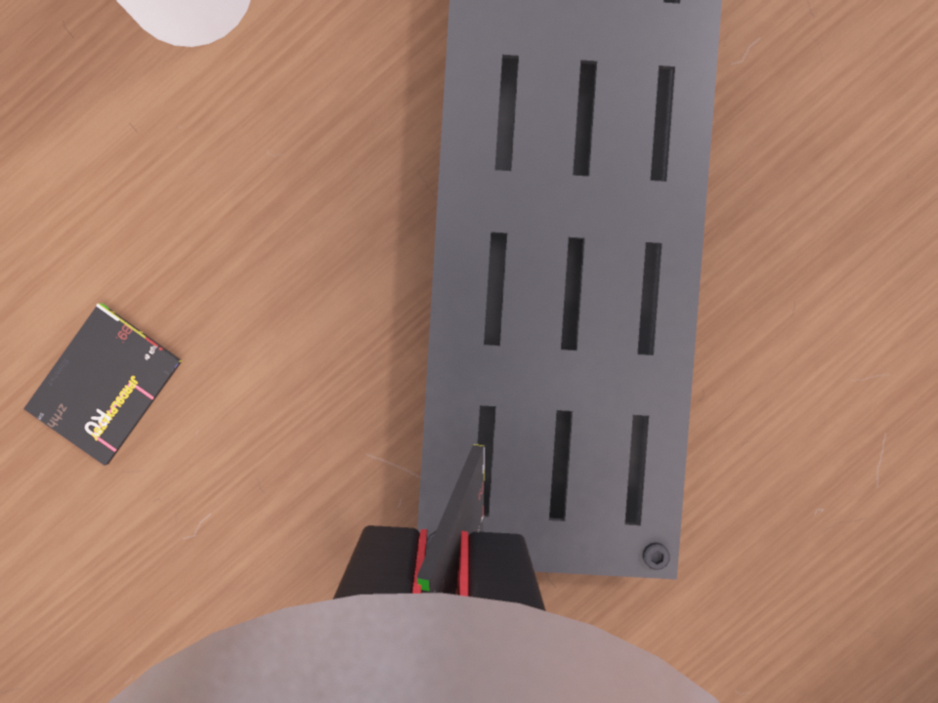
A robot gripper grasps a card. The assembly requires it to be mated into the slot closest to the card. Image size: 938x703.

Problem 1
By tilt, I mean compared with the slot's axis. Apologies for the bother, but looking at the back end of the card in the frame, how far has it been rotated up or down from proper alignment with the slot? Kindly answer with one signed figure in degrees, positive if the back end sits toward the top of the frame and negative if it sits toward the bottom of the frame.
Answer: -27°
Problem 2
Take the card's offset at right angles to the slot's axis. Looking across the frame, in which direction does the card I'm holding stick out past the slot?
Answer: To the left.
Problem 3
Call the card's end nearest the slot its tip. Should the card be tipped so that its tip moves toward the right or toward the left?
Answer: Its tip should move toward the left.
